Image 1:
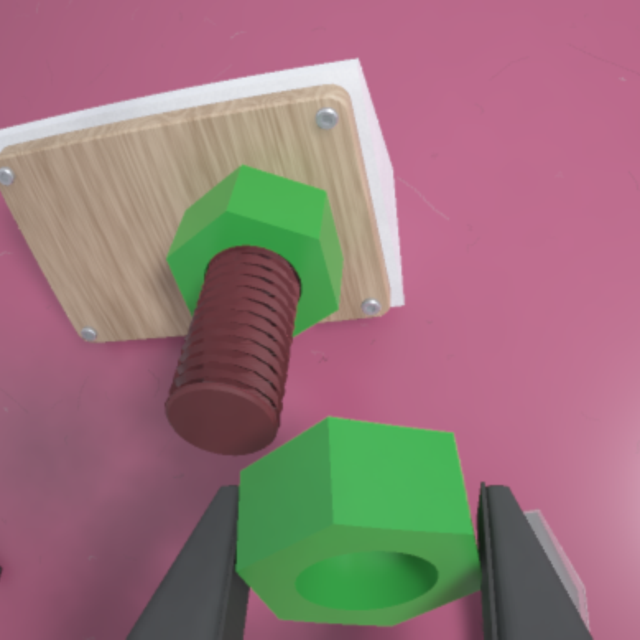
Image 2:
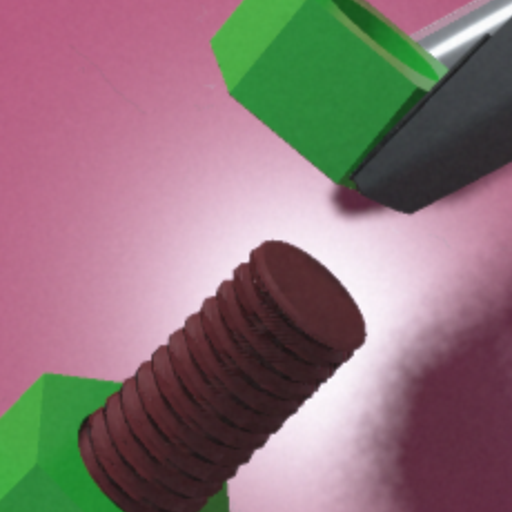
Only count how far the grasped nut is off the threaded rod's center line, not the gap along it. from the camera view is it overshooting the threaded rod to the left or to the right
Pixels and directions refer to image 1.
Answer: to the right

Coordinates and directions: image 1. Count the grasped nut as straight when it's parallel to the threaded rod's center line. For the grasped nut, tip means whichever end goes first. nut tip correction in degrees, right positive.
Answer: 6

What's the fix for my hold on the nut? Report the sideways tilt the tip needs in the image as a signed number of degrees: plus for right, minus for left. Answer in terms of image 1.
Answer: 6°

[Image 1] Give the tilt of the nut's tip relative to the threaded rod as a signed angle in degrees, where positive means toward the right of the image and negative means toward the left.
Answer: -6°
